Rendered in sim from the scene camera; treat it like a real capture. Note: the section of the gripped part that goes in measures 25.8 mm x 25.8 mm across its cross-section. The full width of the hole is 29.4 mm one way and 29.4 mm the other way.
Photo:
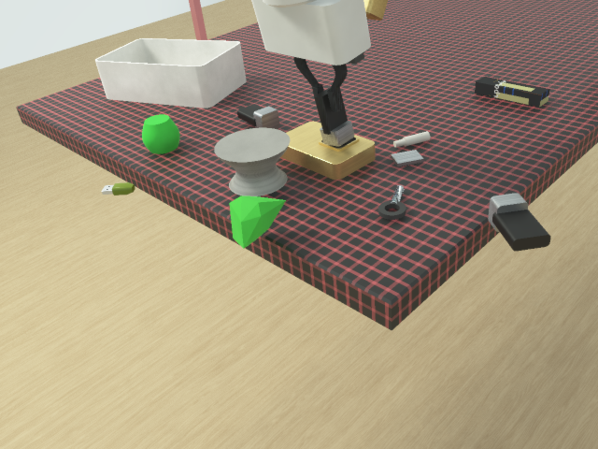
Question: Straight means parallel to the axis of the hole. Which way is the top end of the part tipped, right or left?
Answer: It's tipped left.
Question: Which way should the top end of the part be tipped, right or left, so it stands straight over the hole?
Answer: It should be tipped right.
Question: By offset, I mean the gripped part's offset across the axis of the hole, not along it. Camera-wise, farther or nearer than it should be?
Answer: Nearer
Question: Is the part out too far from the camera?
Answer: No
